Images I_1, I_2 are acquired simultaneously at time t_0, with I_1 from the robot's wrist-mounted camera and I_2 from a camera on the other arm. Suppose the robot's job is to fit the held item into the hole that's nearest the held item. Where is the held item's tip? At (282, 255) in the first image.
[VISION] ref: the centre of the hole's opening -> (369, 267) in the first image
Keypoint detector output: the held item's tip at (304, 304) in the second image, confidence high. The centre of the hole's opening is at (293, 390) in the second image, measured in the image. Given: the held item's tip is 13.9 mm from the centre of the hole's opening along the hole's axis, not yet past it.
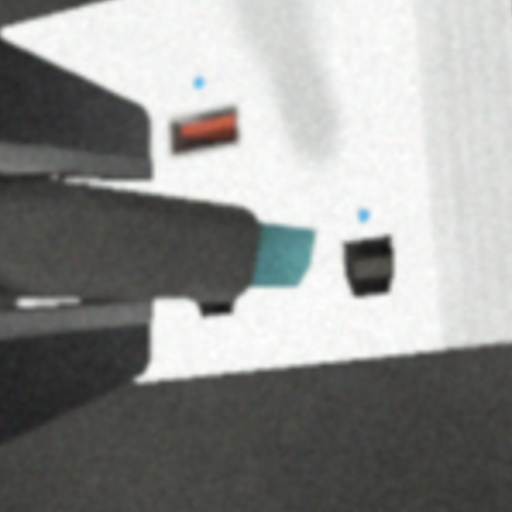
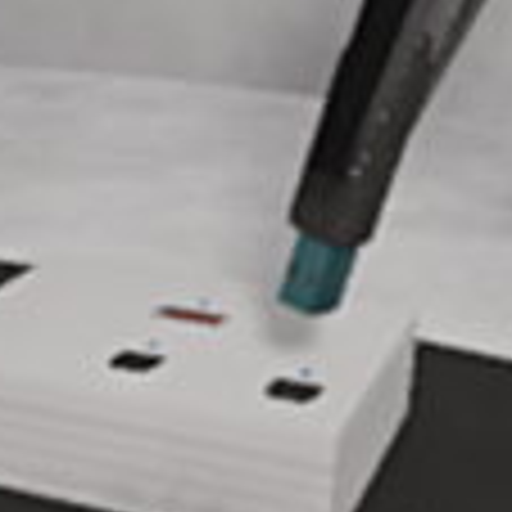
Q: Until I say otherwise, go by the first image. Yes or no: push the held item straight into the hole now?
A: No. Swing the held item's tail end 2° toward the bottom of the picture and 13° to the far side, pivoting on its tip. Roll it 14° counterclockwise, as seen from its tail end. Move the held item 1.5 mm toward the bottom of the picture. Then push it straight in.
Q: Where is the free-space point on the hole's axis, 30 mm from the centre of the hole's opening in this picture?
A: (150, 268)
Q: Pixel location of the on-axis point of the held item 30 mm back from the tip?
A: (73, 239)
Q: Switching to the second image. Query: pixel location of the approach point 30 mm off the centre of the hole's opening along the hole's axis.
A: (305, 202)
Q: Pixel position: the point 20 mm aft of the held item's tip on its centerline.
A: (345, 182)
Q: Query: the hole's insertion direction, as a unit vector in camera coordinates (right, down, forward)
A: [-0.08, 0.84, 0.54]
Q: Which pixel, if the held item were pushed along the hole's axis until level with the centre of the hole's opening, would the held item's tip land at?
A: (298, 387)
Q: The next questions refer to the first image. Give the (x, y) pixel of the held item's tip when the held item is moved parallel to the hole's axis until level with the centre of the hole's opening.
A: (371, 255)
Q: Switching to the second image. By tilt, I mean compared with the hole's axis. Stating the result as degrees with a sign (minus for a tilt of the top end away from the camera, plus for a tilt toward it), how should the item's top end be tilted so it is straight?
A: -3°
